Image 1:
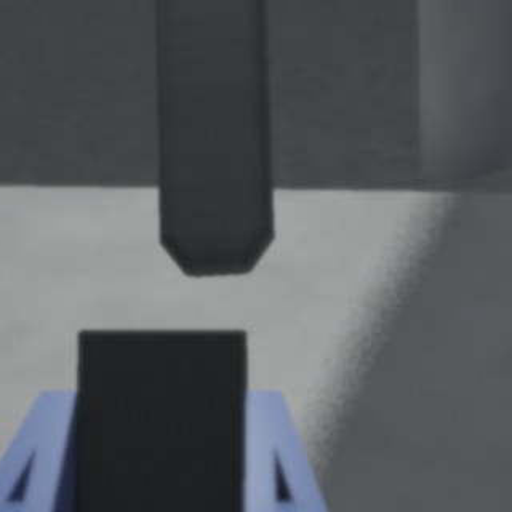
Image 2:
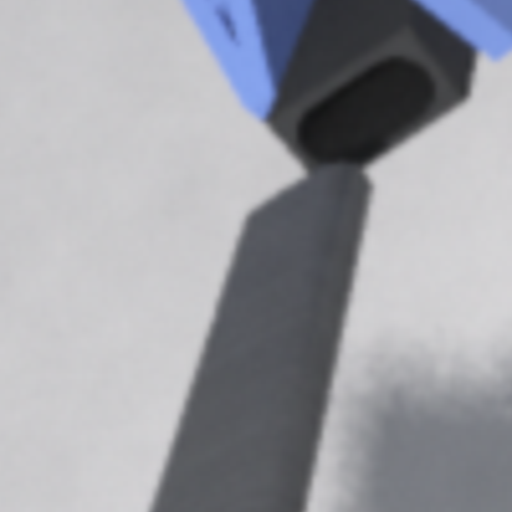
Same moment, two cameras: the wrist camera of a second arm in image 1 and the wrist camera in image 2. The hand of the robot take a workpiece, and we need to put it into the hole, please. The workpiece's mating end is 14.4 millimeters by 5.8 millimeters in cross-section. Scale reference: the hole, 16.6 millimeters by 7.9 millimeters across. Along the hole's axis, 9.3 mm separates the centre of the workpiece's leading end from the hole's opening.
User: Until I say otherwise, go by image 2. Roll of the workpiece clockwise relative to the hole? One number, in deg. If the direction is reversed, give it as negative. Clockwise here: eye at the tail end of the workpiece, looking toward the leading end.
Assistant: 4
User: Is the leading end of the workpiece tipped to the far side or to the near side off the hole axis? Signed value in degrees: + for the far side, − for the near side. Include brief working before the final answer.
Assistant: If it were straight, the workpiece would be seen about 30° from end-on
It's seen about 29° from end-on
Its tail end leans 30 - 29 = 1° to the near side, so its leading end points to the far side
Final answer: 1
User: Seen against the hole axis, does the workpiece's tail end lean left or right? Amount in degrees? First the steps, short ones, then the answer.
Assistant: Leading end at (312, 190)
50 mm back along its center line: (232, 490)
If it were straight, that would be at (210, 495)
The difference has a component of 19.4 px right
At about 12.75 px/mm, that's 19.4 / 12.75 = 1.5 mm
Its tail end leans asin(1.5 / 50) = 2° that way, so its leading end points left
Final answer: Right, 2°
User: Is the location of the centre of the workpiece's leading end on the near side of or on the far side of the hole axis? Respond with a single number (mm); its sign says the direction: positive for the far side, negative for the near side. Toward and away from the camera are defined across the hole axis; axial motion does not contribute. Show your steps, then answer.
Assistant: Image 2: leading end at (312, 190), hole at (365, 112)
Image 1: leading end at (217, 270), hole at (167, 341)
Let g be the gap along the axis, d the offset away from image 2's camera, and s the offset to the right in image 2
s ≈ -2.8 mm
In image 2 it looks 9.0 mm out along the axis: 0.46 g + 0.89 d + 0.01 s = 9.0
In image 1 it looks 8.8 mm out along the axis: 0.96 g - 0.14 d - 0.24 s = 8.8
Solving: g = 9.2 mm, d = 5.4 mm
Final answer: 5.4
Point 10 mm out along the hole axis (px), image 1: (168, 262)
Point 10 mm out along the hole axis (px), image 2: (352, 156)
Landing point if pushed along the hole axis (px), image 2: (326, 148)
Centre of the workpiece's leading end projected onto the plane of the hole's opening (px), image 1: (217, 343)
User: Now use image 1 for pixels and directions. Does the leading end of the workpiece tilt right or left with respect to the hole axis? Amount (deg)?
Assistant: Right, 2°
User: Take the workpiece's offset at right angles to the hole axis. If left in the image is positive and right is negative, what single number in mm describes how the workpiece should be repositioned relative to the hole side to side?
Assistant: +6.0 mm
